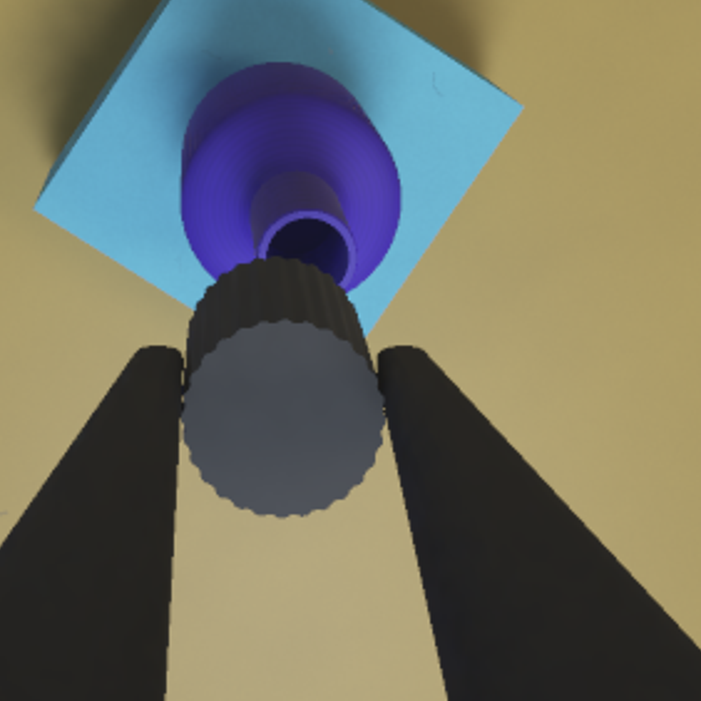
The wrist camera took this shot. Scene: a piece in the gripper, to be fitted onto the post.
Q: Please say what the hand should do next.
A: Move the piece 5.6 mm to the right and 0.9 mm nearer to the camera. Then push it straight on.
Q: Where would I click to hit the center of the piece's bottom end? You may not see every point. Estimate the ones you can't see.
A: (274, 342)
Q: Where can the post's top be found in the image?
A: (307, 258)
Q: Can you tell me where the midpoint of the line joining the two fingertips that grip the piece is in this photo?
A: (279, 363)
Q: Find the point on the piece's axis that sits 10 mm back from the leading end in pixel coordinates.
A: (279, 381)
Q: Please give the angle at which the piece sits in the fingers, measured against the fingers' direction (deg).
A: 7°
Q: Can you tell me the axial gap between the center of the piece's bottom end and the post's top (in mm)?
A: 20.1 mm
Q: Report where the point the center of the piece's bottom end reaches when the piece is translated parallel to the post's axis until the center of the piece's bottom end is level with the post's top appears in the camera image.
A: (263, 276)
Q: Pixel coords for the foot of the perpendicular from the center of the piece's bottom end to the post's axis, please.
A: (325, 322)
